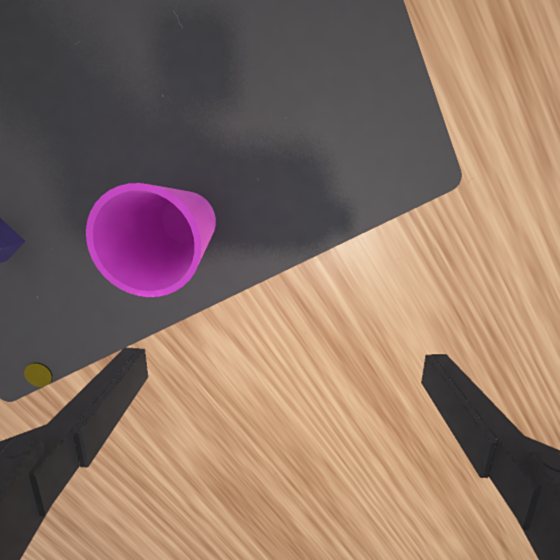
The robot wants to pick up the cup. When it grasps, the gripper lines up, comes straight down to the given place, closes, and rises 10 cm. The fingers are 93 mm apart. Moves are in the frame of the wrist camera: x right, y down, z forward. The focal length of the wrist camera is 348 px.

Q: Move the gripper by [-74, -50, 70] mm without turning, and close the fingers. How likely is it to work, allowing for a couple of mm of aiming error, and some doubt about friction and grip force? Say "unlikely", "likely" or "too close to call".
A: likely

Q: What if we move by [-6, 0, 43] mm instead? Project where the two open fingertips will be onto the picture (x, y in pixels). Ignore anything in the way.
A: [169, 340] and [370, 344]

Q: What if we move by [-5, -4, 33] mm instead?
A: [163, 334] and [378, 338]

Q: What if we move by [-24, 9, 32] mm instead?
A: [119, 365] and [334, 370]

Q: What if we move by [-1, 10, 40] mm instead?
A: [177, 363] and [383, 367]

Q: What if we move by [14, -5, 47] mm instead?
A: [213, 329] and [410, 333]

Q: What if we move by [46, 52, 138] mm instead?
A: [281, 389] and [408, 392]
